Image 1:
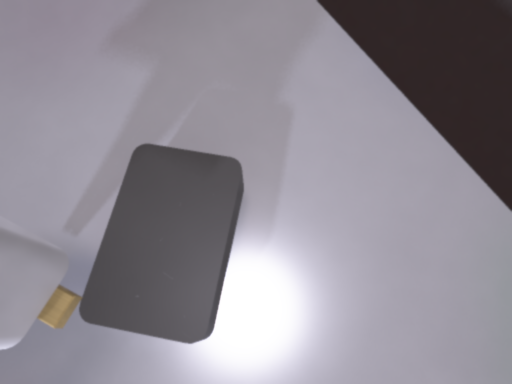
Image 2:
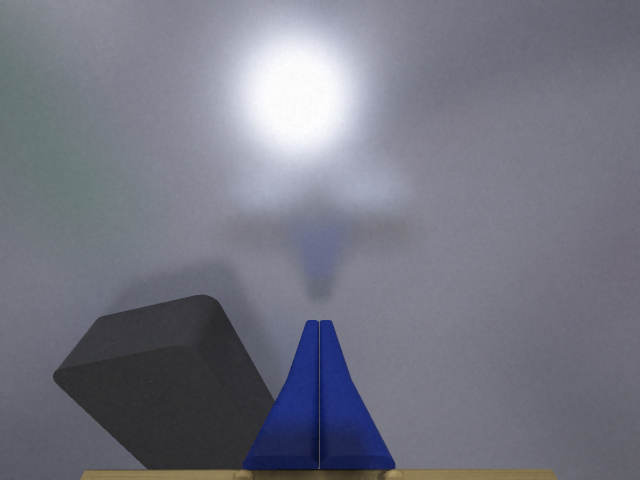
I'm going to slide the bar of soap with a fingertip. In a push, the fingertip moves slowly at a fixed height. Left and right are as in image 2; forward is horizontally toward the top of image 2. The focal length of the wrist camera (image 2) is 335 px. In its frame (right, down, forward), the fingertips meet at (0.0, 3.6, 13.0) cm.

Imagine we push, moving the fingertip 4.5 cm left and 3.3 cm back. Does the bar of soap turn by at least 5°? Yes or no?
No

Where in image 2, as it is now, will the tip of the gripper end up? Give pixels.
(216, 385)

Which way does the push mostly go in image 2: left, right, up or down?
left

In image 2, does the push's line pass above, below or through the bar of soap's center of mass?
Through it

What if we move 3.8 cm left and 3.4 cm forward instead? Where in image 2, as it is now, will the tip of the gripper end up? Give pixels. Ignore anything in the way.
(206, 260)

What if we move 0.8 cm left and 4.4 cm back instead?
(302, 400)

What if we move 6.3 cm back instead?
(319, 424)
